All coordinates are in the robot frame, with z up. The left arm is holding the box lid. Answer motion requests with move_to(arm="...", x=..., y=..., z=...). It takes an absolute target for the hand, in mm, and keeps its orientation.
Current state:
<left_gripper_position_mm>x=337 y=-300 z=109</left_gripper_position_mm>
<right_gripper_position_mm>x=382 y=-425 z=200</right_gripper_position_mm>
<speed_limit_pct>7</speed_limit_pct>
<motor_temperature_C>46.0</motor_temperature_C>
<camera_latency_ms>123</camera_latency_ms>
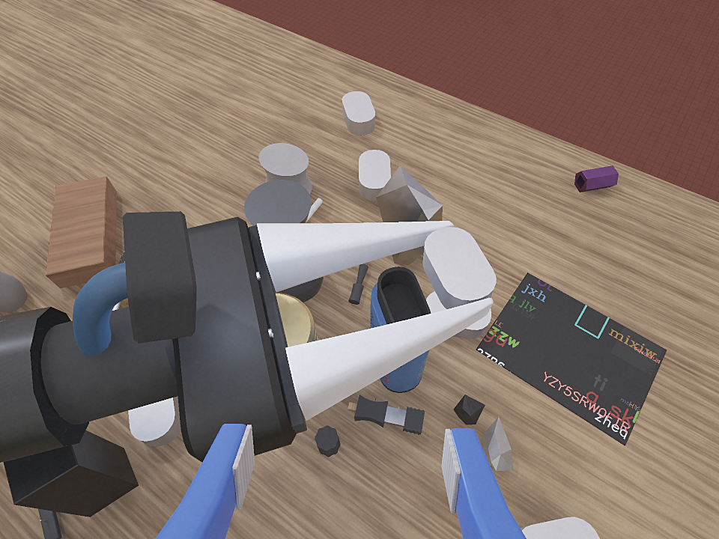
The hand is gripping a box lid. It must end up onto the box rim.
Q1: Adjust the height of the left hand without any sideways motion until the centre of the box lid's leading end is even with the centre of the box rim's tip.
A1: move_to(arm="left", x=337, y=-300, z=105)
